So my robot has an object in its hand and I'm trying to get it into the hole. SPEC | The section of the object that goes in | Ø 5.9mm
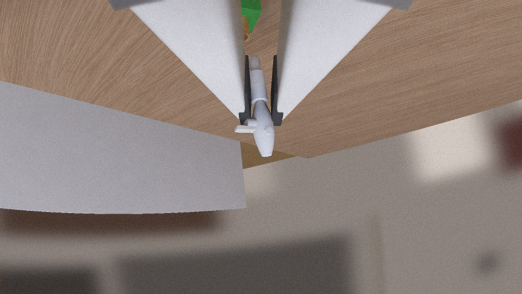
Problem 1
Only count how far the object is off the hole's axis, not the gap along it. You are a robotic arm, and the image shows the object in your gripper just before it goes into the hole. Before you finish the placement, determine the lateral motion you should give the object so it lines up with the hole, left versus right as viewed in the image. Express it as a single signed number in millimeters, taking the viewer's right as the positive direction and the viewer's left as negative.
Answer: -5 mm
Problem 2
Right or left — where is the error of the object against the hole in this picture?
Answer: Right
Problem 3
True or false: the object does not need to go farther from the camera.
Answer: True
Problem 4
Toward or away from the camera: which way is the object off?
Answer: Away from the camera
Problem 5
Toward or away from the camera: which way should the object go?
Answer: Toward the camera
